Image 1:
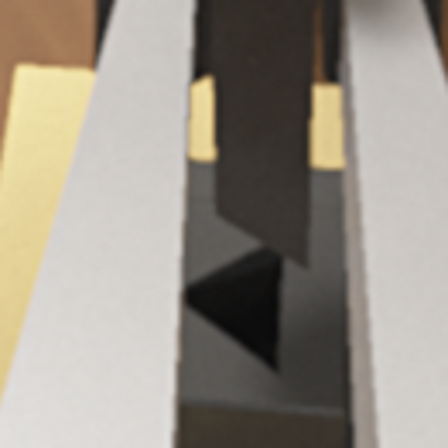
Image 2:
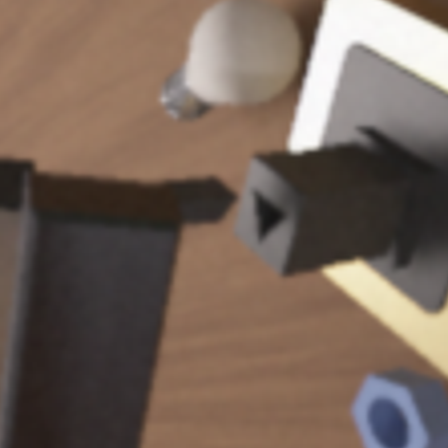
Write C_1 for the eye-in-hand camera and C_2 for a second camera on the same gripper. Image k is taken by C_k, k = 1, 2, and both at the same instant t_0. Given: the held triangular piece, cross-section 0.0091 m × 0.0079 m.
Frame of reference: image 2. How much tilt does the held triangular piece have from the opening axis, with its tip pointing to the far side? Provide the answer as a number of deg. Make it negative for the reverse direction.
-5
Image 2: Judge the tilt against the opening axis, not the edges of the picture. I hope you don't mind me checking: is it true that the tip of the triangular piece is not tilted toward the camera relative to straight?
No
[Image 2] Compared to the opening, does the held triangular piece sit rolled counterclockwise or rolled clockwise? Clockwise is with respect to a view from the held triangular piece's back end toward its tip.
Counterclockwise
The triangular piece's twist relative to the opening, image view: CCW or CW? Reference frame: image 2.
CCW
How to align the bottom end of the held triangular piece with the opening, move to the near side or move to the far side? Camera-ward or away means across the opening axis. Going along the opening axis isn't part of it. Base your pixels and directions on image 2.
Near side
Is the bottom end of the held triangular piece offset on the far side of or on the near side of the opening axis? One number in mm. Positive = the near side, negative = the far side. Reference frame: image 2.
-2.2
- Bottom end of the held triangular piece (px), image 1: (277, 215)
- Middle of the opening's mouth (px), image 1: (244, 299)
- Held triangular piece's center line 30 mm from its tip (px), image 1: (279, 21)
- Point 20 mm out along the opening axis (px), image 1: (246, 210)
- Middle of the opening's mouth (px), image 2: (266, 215)
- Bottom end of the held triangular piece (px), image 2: (225, 198)
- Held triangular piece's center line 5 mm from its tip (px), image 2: (202, 200)
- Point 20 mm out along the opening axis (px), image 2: (179, 229)
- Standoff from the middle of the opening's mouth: 7.1 mm
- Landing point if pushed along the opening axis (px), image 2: (255, 193)
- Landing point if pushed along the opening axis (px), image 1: (275, 246)
